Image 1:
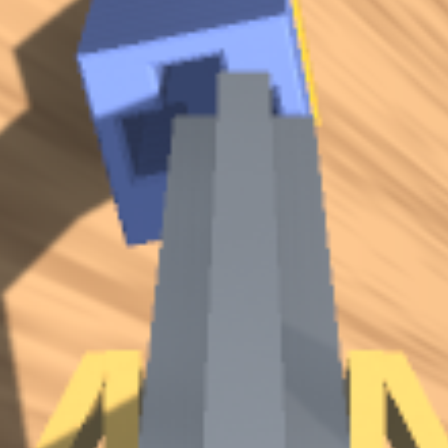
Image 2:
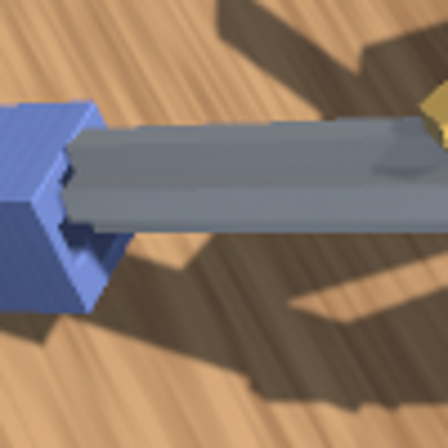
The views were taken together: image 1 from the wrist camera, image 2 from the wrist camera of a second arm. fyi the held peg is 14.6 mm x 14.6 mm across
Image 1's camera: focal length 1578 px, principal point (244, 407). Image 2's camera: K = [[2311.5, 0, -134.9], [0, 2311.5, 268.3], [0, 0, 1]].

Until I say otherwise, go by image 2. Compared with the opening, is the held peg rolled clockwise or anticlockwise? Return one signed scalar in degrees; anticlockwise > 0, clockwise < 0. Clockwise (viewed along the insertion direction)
-11.6
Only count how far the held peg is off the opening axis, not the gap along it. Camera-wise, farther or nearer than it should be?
Nearer
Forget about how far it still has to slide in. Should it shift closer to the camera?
No
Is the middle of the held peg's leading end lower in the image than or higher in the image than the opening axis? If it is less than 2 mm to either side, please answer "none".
higher
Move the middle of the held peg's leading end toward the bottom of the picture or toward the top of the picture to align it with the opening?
down
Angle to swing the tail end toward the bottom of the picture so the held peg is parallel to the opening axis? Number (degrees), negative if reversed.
0.0
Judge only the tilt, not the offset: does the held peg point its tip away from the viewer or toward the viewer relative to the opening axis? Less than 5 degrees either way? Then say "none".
none
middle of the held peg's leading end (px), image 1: (244, 137)
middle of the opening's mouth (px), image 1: (202, 136)
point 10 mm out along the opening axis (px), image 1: (200, 172)
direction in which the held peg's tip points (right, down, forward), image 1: [0.00, -0.51, 0.86]
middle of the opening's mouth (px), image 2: (93, 207)
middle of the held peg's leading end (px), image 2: (85, 181)
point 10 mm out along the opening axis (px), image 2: (152, 206)
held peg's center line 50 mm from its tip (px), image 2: (403, 176)
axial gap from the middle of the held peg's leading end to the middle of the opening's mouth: 0 mm
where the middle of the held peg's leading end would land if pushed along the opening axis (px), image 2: (84, 181)
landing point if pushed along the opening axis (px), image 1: (244, 136)
